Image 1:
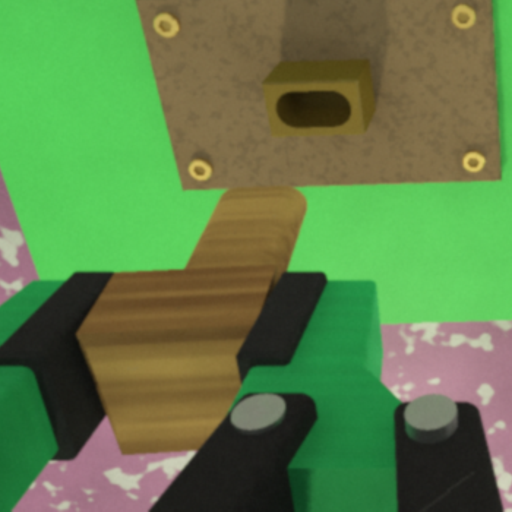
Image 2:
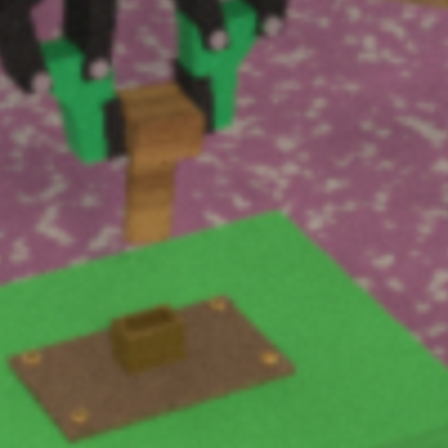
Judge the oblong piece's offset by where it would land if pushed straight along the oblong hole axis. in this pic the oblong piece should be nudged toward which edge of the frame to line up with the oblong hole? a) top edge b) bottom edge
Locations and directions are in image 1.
a
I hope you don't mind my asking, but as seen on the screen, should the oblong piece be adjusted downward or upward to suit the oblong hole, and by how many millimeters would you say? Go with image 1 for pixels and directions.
Upward, 4.2 mm
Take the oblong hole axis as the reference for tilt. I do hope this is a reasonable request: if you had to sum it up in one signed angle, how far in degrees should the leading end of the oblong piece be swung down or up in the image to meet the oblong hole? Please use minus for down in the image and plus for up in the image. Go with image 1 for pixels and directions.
-4°
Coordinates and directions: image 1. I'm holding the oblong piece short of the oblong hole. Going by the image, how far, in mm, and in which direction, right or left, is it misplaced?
1.2 mm, left
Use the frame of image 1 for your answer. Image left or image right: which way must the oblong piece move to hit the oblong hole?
Image right
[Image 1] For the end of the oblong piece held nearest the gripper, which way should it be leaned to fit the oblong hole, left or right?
left
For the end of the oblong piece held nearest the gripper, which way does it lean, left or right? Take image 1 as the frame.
right
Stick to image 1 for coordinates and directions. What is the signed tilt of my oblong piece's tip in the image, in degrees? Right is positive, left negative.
-4°
